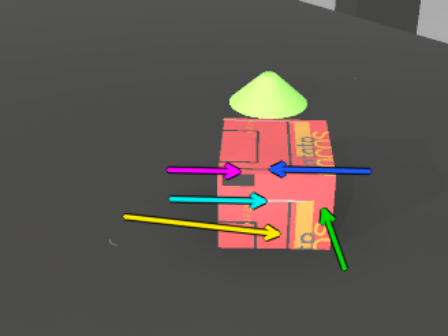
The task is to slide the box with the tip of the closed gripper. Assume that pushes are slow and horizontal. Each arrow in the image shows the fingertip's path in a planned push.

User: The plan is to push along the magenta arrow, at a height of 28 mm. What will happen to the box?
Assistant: It slides along with almost no turn.
